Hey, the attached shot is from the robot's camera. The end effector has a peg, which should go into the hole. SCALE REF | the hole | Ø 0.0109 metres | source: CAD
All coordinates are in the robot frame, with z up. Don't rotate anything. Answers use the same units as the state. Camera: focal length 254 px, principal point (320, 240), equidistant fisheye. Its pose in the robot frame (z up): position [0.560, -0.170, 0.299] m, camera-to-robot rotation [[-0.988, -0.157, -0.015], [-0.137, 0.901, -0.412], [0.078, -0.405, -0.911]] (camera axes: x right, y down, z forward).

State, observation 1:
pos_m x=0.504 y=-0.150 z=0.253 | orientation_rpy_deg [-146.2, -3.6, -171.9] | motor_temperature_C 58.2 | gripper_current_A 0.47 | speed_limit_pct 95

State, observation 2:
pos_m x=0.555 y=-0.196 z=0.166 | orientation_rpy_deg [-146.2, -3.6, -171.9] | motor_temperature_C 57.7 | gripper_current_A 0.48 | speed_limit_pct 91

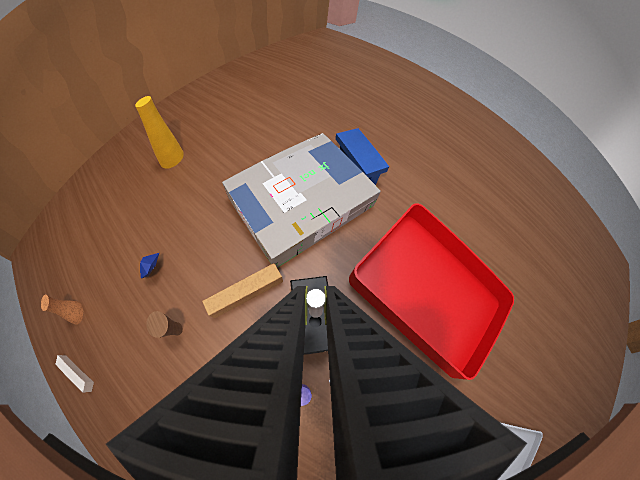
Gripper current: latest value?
0.48 A

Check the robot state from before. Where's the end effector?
x=0.555 y=-0.196 z=0.166

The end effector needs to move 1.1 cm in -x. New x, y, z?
x=0.544 y=-0.196 z=0.166

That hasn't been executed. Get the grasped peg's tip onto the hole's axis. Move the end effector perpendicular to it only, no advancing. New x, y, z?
x=0.552 y=-0.195 z=0.166
